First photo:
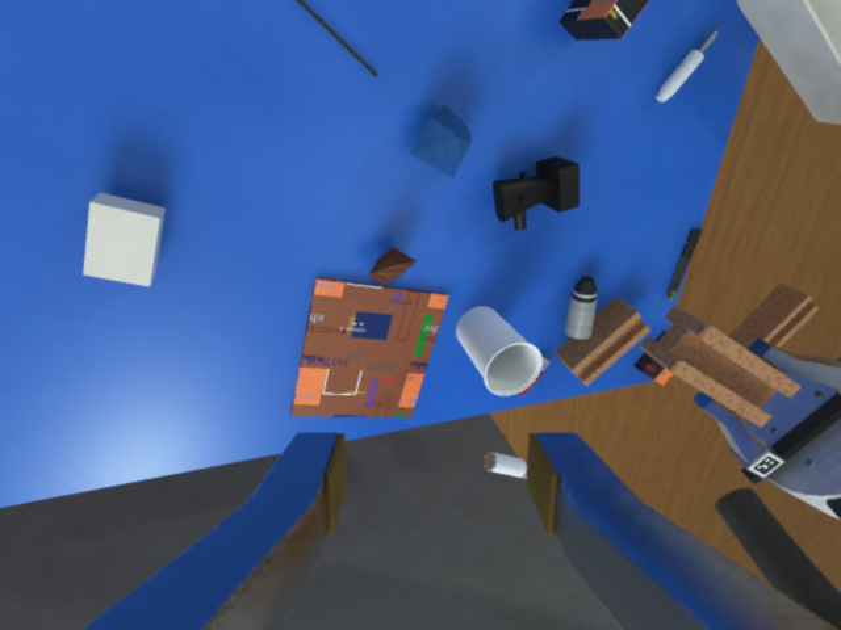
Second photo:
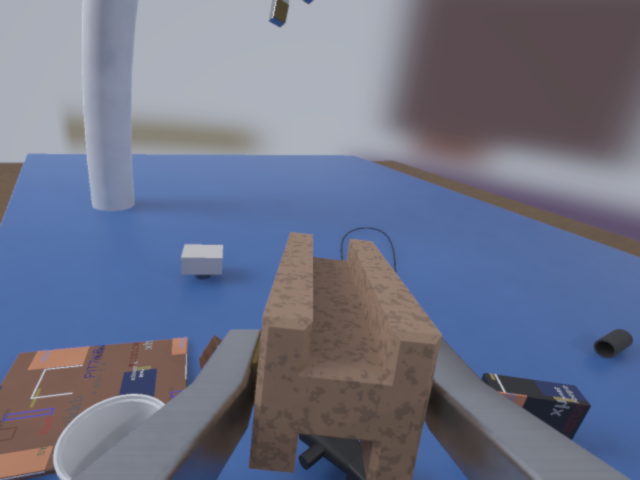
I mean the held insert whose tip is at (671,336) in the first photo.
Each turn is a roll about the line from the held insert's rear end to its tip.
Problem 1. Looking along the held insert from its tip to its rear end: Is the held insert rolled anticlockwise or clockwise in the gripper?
anticlockwise
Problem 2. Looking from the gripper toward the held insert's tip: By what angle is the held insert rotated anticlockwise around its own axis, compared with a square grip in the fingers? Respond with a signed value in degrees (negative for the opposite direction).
-7
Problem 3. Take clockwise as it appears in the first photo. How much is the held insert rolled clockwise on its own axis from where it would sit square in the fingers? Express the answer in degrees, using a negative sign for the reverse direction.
-7
